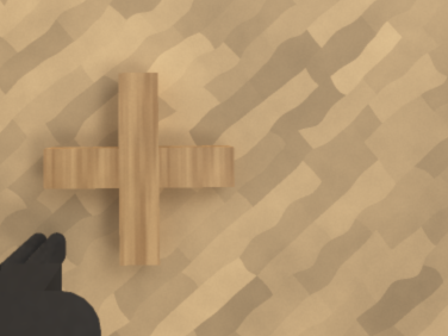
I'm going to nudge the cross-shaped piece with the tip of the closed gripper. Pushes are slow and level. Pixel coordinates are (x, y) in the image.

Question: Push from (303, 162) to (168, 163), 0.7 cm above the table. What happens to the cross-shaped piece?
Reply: It slides along with almost no turn.
